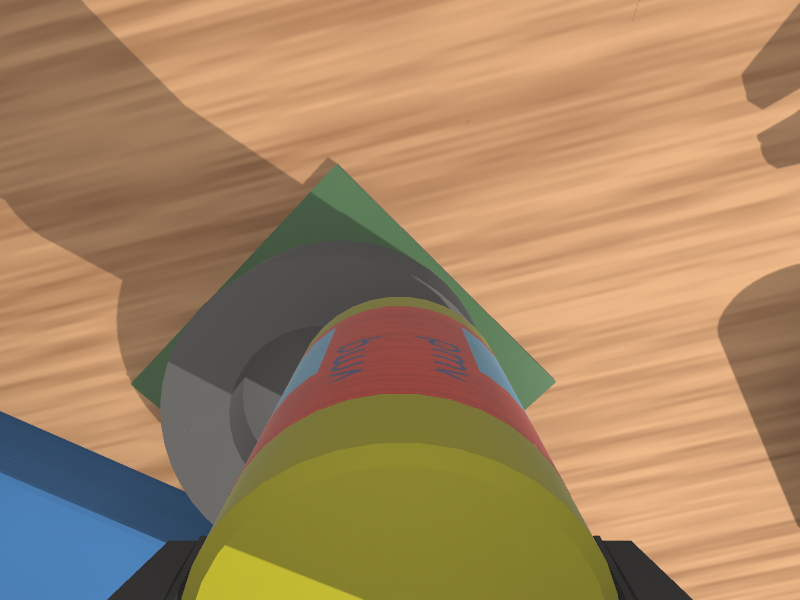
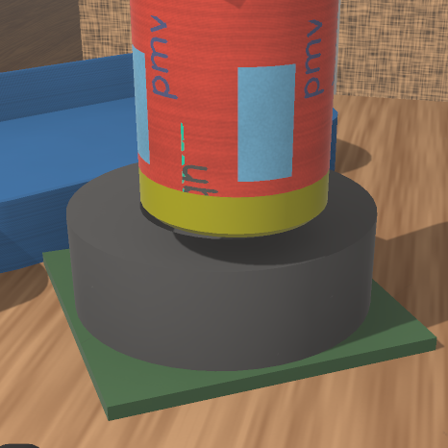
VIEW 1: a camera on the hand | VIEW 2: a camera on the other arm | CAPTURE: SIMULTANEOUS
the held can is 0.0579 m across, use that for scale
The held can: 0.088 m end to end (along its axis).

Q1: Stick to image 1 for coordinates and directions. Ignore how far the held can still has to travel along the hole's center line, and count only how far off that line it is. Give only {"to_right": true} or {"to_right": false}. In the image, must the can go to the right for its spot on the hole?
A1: {"to_right": false}

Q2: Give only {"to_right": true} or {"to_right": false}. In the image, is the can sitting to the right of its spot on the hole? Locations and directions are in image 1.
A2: {"to_right": true}

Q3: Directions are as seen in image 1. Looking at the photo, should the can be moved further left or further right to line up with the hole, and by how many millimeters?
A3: Further left, 19.5 mm

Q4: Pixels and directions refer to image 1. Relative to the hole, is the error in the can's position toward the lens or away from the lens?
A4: Toward the lens
